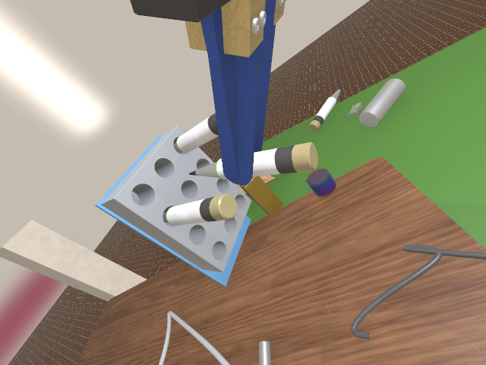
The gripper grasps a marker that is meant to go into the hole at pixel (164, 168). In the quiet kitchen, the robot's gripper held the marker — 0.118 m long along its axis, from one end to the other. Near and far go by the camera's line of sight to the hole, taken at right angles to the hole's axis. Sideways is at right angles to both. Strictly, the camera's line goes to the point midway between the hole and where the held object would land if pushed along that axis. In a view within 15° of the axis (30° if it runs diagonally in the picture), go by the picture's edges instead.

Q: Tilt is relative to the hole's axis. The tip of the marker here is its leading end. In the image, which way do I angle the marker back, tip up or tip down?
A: Tip down

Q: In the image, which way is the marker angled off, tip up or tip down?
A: Tip up

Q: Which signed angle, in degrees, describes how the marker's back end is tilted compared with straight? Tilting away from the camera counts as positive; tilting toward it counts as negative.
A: +4°

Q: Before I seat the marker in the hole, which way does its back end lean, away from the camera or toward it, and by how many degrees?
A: Away from the camera, by 4 degrees.

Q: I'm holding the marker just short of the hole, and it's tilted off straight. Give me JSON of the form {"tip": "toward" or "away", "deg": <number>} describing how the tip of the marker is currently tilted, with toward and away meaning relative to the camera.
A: {"tip": "toward", "deg": 4}

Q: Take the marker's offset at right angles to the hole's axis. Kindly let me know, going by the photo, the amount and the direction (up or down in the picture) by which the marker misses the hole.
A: Down, 15.0 mm

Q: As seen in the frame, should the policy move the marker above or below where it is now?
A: Above

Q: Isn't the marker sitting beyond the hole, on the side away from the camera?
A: Yes

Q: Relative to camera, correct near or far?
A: Near

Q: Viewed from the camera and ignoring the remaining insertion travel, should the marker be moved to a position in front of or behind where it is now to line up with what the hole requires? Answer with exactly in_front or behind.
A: in_front
